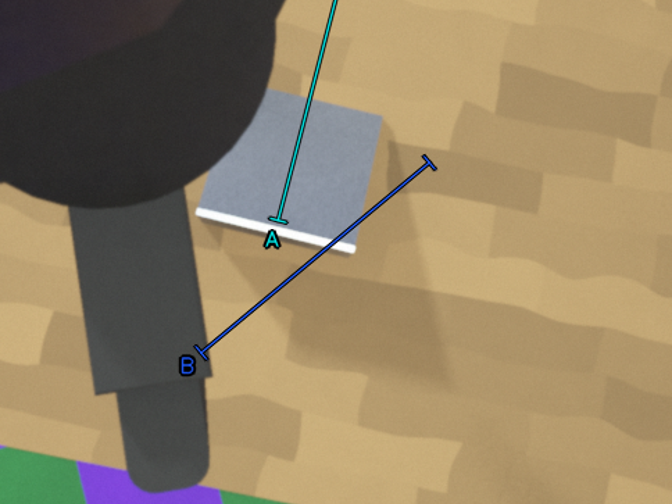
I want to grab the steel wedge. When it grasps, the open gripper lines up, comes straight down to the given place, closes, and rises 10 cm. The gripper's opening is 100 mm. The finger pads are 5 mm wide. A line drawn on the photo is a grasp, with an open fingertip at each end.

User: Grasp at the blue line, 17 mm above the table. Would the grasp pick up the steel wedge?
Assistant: No.
